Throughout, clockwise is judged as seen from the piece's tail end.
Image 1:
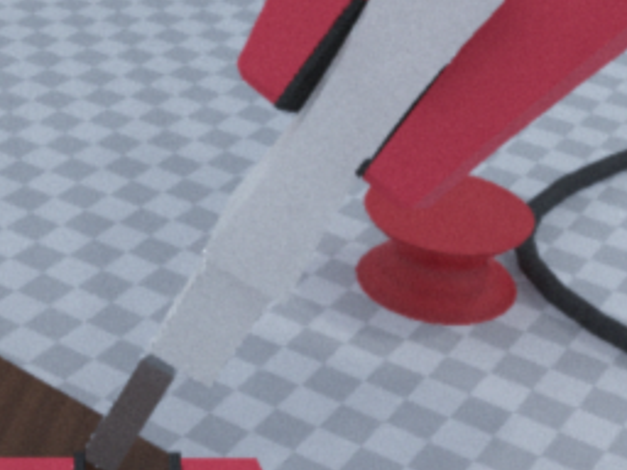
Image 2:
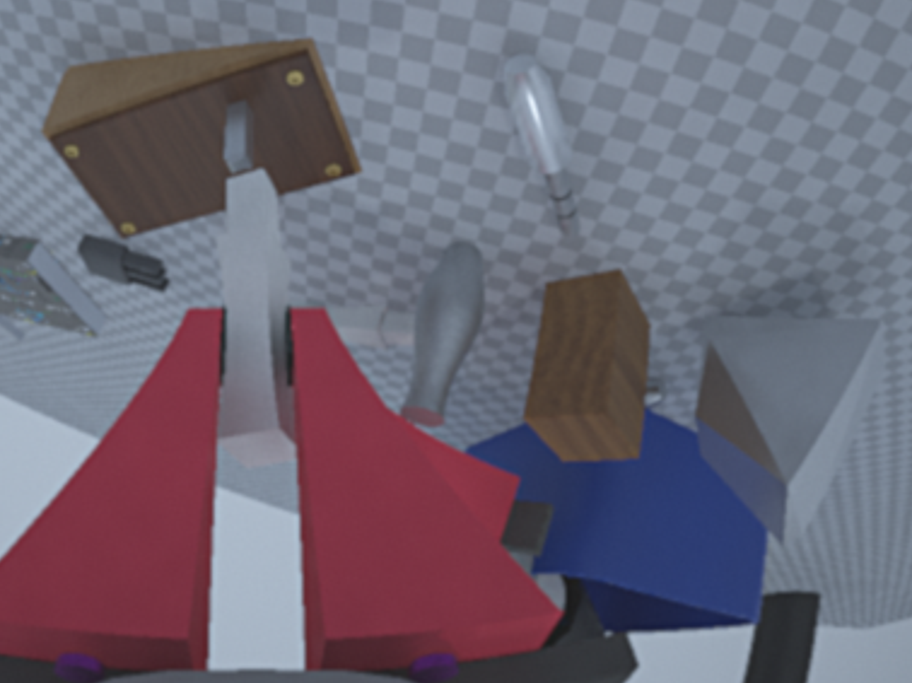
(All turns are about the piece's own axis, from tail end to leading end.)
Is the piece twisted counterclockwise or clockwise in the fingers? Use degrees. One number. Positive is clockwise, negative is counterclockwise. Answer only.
-21
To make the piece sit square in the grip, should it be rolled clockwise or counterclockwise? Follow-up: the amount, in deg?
Clockwise, 21 degrees
